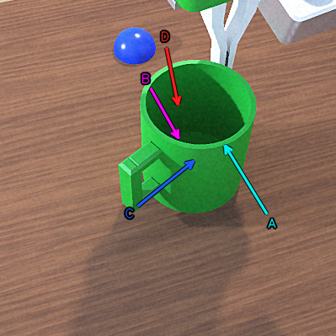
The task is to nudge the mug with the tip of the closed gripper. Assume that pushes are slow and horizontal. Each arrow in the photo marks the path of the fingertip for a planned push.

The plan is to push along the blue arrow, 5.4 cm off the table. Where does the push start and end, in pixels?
From (138, 205) to (193, 161)

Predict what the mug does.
It slides, and turns counterclockwise by about 15° (seen from above).
